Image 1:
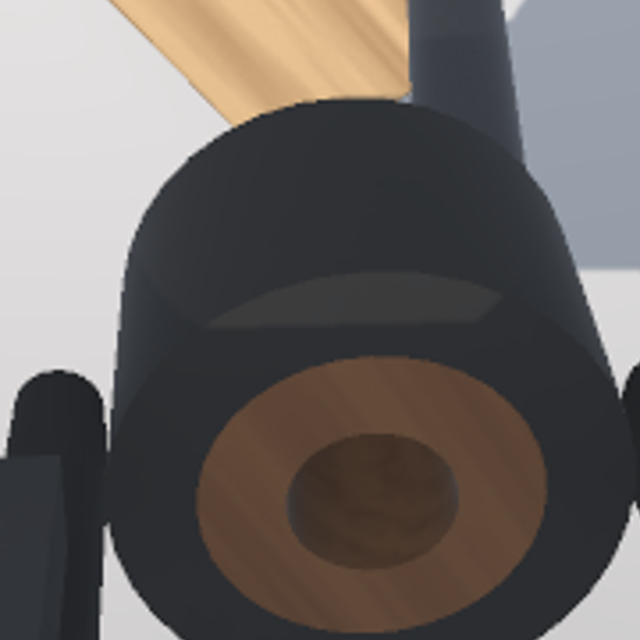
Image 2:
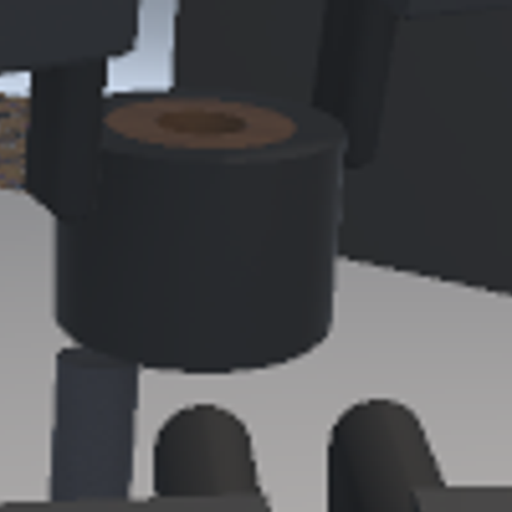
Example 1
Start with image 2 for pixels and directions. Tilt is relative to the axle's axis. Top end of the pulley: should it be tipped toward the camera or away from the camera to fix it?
away

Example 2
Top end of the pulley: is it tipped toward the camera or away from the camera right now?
toward

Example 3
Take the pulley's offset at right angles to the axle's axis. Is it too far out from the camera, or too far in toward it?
Too far out from the camera, 1.8 mm.

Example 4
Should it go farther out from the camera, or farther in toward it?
Farther in toward the camera, 1.8 mm.

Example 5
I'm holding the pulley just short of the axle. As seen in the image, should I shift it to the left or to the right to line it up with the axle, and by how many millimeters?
To the left, 9.6 mm

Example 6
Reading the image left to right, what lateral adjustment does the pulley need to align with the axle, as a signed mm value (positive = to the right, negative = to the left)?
-9.6 mm

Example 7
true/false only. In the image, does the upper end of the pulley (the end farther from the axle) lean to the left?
true
